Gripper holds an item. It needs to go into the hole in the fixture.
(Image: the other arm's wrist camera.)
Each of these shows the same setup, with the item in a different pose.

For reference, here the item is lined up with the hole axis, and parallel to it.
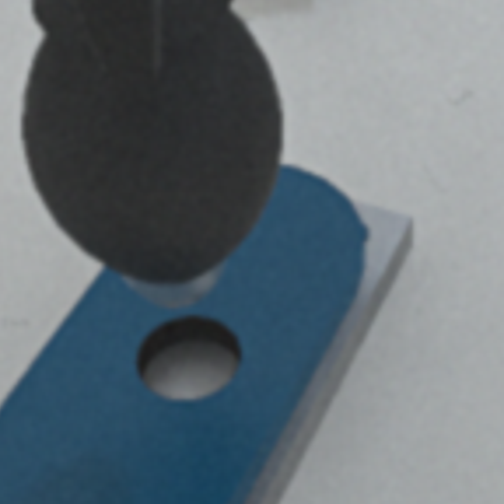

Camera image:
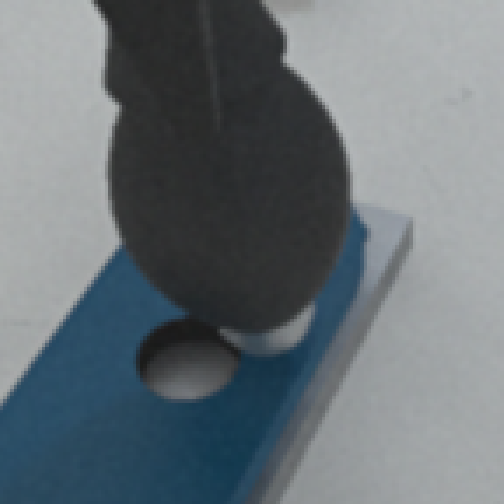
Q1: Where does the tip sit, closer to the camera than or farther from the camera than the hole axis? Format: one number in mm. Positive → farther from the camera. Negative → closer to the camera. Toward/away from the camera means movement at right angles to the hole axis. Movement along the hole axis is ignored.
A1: 0.6

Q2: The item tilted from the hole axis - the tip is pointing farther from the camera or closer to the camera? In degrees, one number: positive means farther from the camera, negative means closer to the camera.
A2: -4.9

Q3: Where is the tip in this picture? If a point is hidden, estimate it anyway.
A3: [270, 327]

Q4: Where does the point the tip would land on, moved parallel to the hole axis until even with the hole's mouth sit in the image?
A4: [272, 341]

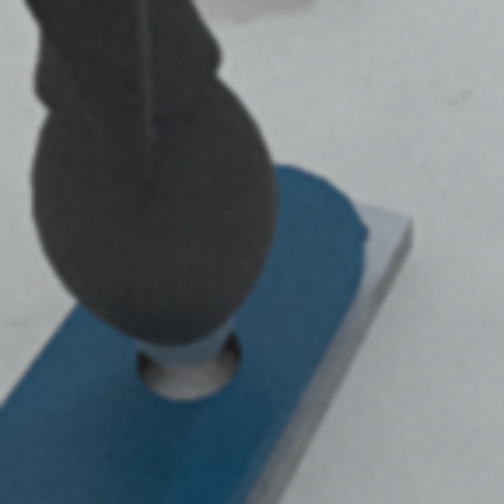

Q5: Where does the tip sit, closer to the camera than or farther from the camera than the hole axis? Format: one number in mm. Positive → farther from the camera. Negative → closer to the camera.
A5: 0.0

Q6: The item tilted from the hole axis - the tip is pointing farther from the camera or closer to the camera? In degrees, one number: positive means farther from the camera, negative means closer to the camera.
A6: -4.7

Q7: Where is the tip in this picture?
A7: [186, 340]

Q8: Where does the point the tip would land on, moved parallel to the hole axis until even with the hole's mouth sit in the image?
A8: [189, 356]

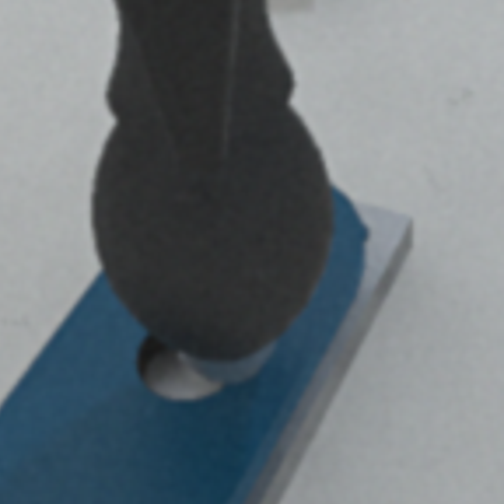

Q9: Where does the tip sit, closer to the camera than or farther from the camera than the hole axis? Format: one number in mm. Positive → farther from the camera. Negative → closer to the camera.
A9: -1.4

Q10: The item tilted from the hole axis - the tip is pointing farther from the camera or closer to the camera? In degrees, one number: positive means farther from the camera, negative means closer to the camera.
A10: -3.8

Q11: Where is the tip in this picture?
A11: [228, 355]

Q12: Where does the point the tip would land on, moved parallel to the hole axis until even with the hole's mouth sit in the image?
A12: [228, 357]

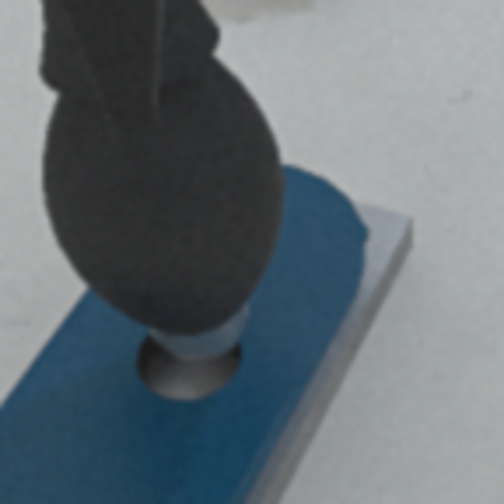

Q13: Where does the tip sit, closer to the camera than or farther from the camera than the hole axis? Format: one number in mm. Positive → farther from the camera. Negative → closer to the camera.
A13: 1.3

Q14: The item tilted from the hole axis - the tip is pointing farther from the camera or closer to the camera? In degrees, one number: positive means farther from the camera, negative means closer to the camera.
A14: -9.6

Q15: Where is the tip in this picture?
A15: [204, 335]

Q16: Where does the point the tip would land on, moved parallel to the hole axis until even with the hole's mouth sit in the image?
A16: [205, 345]

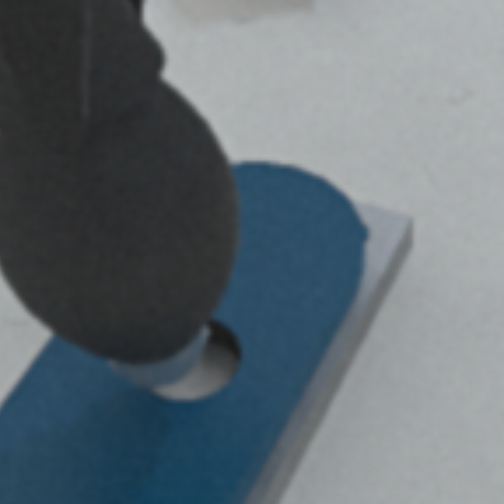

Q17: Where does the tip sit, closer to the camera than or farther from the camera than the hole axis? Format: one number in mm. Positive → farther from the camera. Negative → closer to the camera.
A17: -3.8

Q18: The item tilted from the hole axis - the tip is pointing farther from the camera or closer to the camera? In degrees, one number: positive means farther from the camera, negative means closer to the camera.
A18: -6.9

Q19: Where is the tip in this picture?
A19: [162, 358]

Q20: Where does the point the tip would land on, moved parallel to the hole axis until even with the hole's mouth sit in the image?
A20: [166, 382]

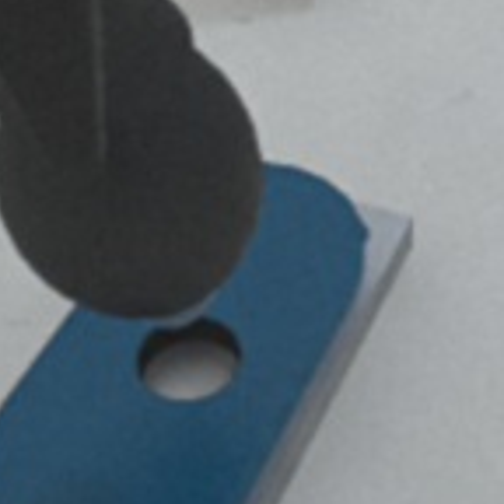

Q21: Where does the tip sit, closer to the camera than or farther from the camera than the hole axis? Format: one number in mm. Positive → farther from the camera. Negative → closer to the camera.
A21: -2.1

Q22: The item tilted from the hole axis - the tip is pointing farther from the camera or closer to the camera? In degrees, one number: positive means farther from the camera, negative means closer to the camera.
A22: 8.6

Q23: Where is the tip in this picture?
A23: [173, 292]

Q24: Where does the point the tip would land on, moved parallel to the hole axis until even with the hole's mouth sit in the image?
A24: [185, 369]

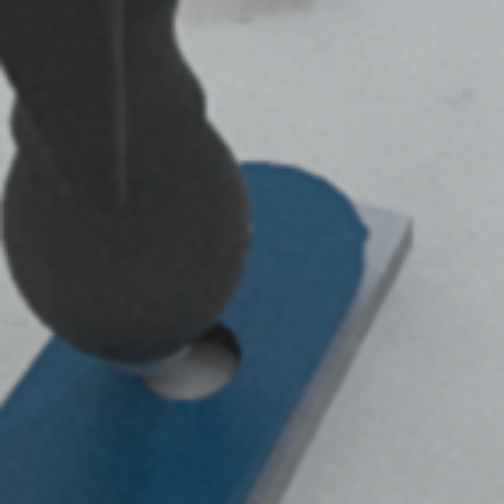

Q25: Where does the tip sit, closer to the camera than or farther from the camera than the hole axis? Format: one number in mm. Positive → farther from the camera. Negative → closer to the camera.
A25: 1.5

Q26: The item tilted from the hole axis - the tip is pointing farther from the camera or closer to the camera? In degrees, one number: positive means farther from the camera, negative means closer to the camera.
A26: 5.3

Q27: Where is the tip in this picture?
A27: [147, 343]

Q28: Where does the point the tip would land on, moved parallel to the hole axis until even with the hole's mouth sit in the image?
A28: [149, 354]
